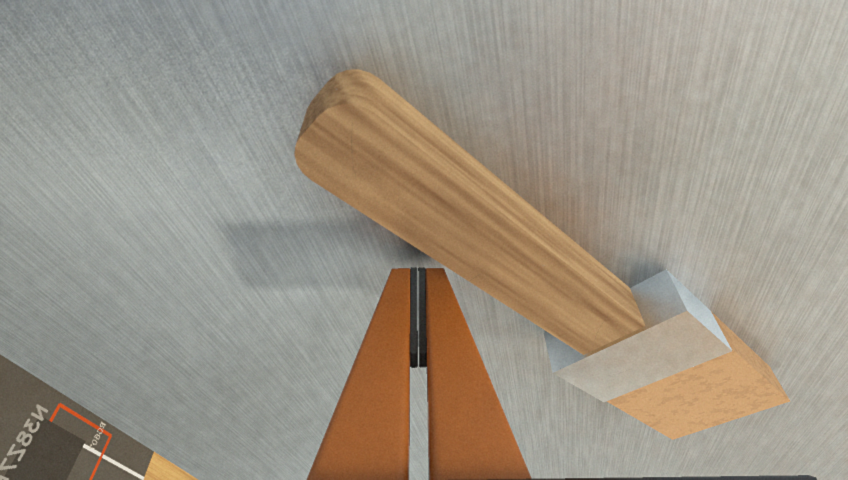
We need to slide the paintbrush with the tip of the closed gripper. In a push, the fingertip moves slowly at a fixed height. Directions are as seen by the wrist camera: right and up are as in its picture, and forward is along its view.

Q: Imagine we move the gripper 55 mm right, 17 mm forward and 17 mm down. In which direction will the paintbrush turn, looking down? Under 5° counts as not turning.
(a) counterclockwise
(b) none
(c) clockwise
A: b
